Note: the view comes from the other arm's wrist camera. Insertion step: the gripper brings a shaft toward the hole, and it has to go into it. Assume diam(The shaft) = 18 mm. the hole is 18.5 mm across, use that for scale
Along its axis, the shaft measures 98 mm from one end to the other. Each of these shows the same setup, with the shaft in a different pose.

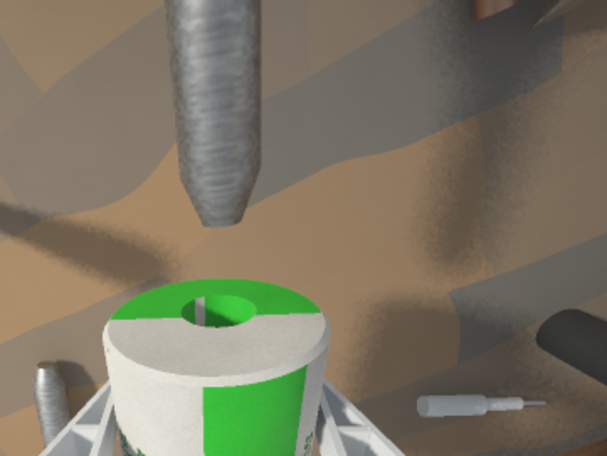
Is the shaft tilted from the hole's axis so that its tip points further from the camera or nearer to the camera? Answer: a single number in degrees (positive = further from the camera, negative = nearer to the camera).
-0.9
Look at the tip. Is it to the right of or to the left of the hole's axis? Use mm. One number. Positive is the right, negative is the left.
0.8
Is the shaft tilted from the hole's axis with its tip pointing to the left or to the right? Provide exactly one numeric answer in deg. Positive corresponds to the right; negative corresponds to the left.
3.1
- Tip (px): [221, 222]
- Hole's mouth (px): [218, 310]
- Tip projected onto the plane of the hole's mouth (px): [221, 296]

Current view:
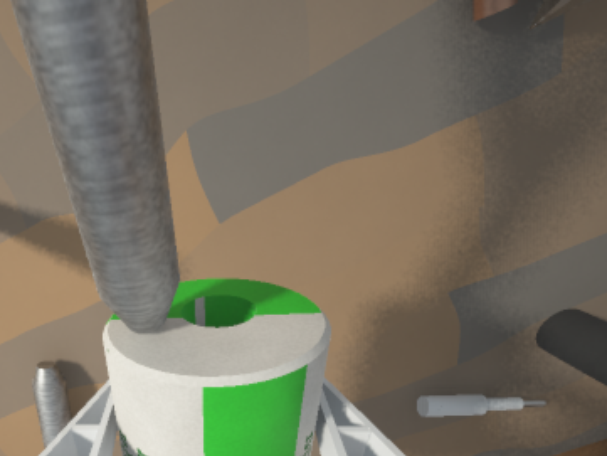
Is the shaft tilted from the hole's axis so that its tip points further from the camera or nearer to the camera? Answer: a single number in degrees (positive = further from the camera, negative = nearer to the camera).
15.0
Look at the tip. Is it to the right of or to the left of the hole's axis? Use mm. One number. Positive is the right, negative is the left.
-17.4
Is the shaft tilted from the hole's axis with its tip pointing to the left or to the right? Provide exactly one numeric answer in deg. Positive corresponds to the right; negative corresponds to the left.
3.3
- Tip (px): [146, 320]
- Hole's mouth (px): [218, 310]
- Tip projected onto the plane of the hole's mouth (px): [147, 329]

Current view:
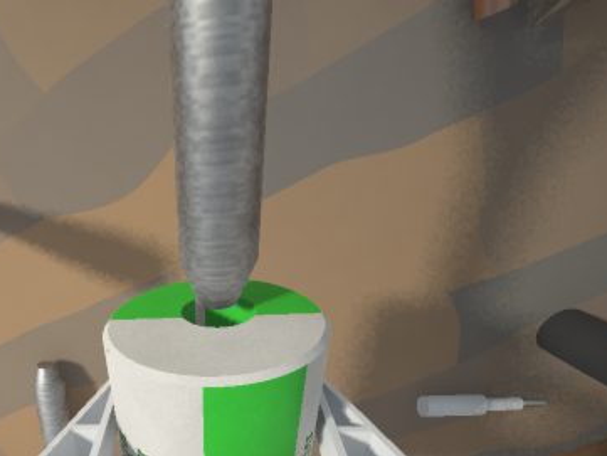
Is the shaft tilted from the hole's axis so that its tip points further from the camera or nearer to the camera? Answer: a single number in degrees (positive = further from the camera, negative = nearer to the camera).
0.0
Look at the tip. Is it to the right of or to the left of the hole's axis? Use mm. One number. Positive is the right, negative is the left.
0.0
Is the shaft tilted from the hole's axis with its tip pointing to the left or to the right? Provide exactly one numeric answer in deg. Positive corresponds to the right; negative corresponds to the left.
0.0
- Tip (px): [218, 301]
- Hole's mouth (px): [218, 310]
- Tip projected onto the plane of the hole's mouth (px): [218, 310]

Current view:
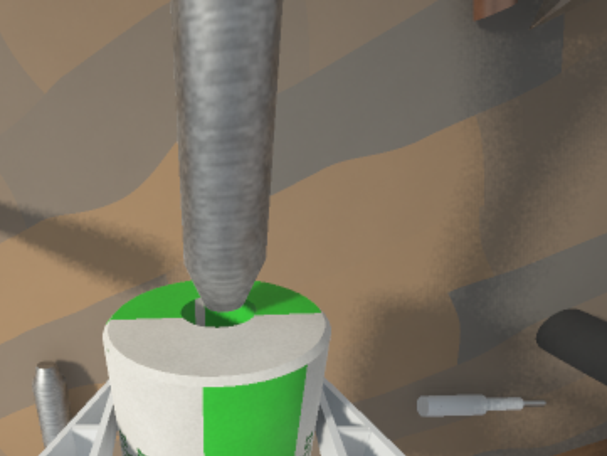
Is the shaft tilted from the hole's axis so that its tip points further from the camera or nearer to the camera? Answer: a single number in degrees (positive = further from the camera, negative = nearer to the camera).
2.6
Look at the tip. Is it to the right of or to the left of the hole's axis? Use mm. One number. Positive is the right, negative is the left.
1.4
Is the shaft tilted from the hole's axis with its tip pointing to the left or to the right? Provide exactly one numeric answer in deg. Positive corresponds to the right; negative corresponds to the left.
0.2
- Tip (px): [224, 302]
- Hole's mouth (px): [218, 310]
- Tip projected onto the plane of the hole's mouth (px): [223, 315]

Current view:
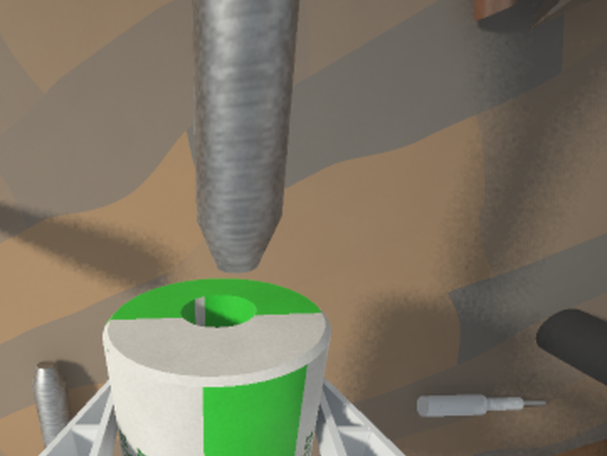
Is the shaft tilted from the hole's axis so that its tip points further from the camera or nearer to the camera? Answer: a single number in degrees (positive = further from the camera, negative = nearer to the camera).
0.0
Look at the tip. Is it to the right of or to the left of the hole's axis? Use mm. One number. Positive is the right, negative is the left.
4.3
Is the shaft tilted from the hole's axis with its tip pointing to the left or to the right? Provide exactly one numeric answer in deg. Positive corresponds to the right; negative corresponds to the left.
0.0
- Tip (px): [237, 265]
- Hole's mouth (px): [218, 310]
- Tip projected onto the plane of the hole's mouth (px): [236, 310]

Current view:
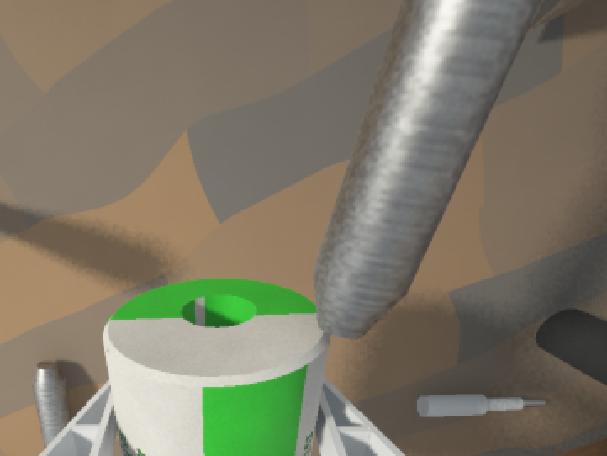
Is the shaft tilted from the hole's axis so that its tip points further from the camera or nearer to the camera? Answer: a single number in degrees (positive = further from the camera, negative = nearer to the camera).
-5.8
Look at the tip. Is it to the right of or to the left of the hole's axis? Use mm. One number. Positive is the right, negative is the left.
27.1
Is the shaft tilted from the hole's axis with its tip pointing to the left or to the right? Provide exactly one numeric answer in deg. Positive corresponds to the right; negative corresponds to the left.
-11.1
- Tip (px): [339, 329]
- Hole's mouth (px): [218, 310]
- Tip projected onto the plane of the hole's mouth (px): [339, 334]

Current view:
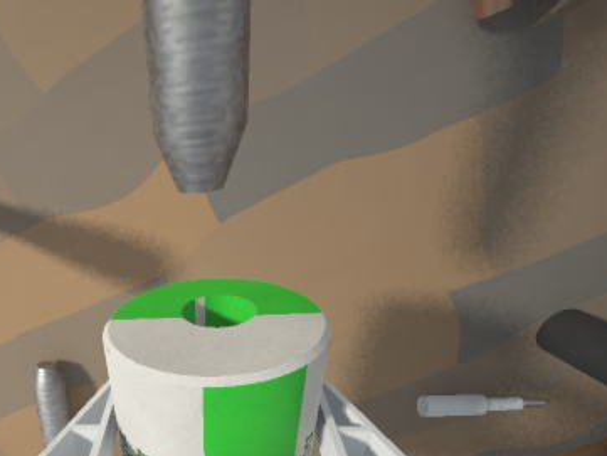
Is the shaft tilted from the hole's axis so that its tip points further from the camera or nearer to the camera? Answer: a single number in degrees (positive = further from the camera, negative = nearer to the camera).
-1.0
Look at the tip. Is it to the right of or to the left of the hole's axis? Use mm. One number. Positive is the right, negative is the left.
-3.6
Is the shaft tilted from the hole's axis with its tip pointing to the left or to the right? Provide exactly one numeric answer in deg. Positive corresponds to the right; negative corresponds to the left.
0.6
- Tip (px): [200, 188]
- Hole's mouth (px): [218, 310]
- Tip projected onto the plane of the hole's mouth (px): [203, 320]

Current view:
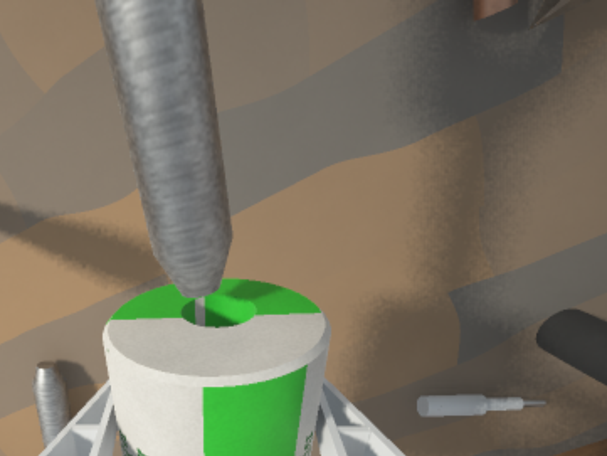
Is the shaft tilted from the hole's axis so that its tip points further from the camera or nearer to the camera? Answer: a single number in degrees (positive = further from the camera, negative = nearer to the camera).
-0.8
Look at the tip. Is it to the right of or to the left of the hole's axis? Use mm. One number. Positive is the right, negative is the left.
-4.2
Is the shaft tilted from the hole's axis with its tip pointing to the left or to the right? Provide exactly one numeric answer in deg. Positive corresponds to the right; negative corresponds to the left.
8.5
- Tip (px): [200, 289]
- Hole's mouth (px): [218, 310]
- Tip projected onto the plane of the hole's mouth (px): [201, 314]
